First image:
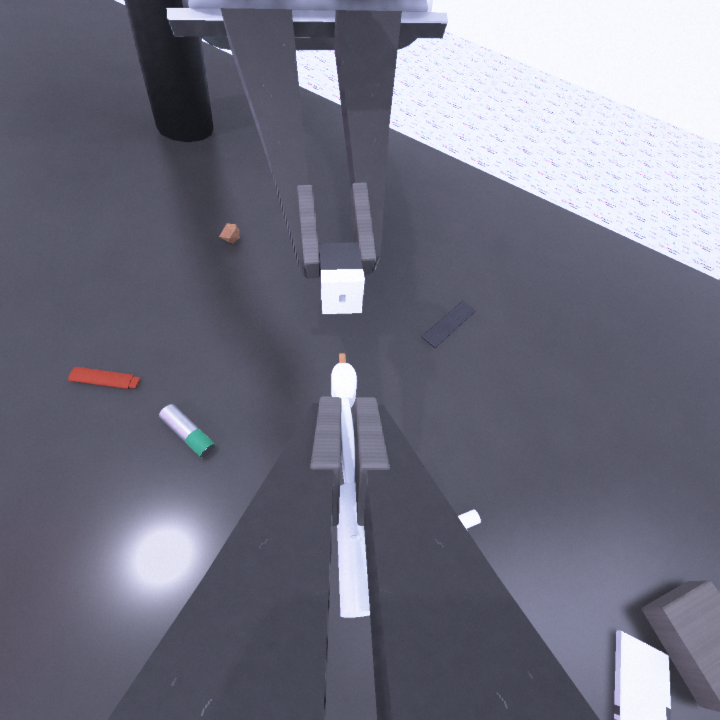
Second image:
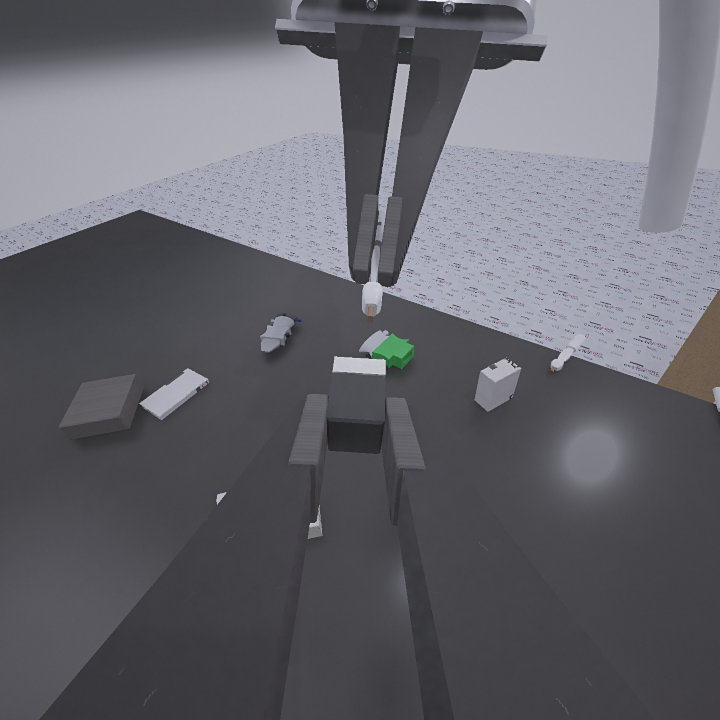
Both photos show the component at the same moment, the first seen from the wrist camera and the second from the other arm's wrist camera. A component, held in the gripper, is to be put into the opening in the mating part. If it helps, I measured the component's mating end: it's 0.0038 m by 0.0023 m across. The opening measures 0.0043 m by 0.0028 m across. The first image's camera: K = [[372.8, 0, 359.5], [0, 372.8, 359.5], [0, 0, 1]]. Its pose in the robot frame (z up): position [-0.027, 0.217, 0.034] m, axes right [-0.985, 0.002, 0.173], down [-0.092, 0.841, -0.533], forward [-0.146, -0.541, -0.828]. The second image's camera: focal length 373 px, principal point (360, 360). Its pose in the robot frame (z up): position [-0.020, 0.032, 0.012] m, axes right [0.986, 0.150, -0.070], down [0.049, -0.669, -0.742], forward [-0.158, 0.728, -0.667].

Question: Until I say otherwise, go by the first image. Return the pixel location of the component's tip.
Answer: (341, 356)

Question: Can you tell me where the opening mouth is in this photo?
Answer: (342, 298)

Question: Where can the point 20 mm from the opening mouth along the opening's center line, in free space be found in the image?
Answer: (346, 337)

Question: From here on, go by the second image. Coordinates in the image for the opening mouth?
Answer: (359, 375)

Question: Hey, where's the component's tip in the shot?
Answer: (369, 319)

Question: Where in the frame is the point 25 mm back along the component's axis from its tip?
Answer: (373, 279)

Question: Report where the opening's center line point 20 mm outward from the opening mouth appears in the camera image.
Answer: (362, 334)

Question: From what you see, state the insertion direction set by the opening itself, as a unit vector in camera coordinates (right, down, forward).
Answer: [-0.06, 0.73, -0.68]

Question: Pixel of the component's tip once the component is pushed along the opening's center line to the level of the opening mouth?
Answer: (366, 375)

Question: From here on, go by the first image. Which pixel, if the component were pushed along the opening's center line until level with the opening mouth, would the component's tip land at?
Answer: (336, 298)

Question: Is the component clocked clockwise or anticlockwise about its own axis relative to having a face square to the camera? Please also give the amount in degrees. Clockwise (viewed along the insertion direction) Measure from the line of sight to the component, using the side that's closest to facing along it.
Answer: Hard to tell from this view: probably between 21.0° clockwise and 12.0° anticlockwise. I'd look again from closer, or from another side.

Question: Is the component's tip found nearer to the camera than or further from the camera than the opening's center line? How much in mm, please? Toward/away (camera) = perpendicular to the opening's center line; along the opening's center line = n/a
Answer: 0 mm

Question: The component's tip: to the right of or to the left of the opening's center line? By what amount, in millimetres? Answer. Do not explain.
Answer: Left, 2 mm

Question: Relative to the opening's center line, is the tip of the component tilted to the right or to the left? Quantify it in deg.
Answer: Right, 1.3°

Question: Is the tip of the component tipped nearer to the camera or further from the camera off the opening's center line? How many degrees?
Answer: Further, 3.0°

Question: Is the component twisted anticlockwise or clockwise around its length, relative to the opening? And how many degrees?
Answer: Can't tell exactly from this view: somewhere between 7.0° clockwise and 24.0° anticlockwise. A closer look or another angle would help.

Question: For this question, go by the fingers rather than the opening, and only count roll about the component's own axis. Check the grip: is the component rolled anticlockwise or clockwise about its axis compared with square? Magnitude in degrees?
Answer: Unclear from this view: probably between 9.0° clockwise and 22.0° anticlockwise. I'd look again from closer, or from another side.
